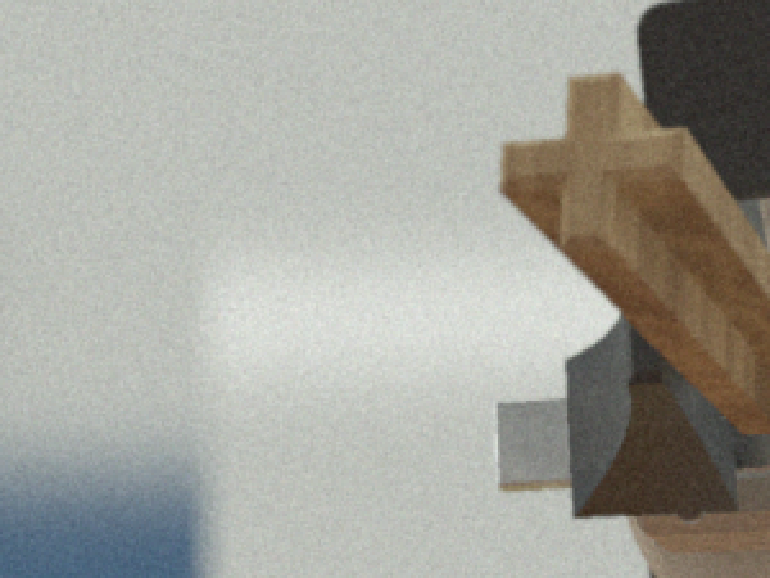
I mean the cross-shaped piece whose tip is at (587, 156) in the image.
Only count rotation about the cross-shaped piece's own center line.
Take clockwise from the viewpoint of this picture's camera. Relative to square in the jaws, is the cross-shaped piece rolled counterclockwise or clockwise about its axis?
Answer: Clockwise
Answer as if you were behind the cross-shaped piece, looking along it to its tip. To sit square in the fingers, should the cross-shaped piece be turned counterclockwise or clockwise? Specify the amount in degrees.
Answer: 5° clockwise
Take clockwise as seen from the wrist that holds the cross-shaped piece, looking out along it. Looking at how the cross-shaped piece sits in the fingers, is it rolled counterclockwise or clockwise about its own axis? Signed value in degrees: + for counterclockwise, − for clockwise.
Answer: 5
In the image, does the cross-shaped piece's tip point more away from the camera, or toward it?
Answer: Toward
